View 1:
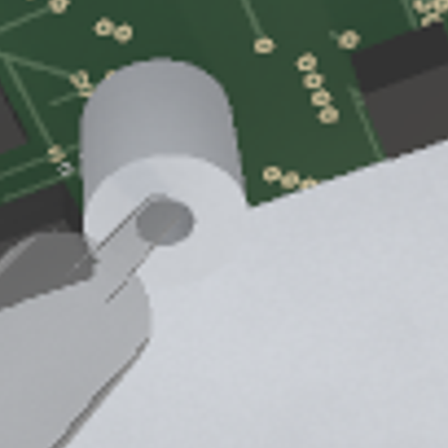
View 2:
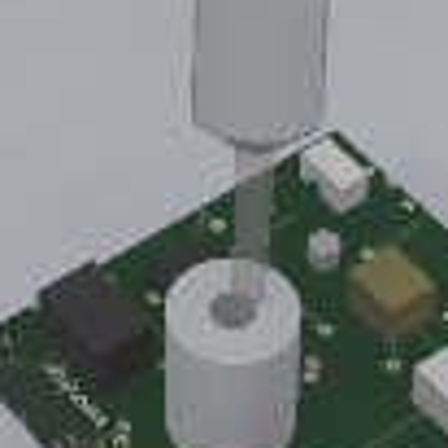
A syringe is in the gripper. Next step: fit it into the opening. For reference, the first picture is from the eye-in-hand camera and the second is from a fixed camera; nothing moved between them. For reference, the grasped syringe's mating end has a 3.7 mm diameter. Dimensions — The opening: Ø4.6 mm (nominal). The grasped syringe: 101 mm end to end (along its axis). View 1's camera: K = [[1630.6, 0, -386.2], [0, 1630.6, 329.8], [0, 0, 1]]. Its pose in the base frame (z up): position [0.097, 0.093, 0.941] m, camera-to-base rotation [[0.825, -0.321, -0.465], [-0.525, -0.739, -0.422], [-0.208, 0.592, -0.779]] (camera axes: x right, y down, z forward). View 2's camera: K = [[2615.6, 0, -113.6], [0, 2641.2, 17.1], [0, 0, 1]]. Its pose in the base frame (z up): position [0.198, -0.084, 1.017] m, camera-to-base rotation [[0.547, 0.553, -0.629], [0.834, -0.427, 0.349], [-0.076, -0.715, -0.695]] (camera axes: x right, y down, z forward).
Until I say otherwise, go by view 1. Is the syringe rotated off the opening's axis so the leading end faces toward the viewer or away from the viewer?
Away

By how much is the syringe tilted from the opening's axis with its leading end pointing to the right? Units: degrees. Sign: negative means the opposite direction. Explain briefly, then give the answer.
Leading end at [160, 210]
20 mm back along its center line: [62, 316]
If it were straight, that would be at [175, 360]
The difference has a component of 108.2 px to the left
At about 14.47 px/mm, that's 108.2 / 14.47 = 7.5 mm
Its back end leans asin(7.5 / 20) = 22° that way, so its leading end points to the right
Answer: 22
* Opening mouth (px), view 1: [165, 222]
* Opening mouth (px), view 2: [232, 310]
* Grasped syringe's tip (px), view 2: [248, 298]
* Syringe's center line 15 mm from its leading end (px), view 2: [255, 151]
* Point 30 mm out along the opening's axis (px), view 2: [238, 88]
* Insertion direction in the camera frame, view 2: [0.08, 0.72, 0.69]
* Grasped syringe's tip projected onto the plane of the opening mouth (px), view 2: [248, 303]
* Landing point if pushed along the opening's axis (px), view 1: [160, 205]

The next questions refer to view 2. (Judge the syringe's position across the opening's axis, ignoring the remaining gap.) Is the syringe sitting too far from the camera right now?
Yes
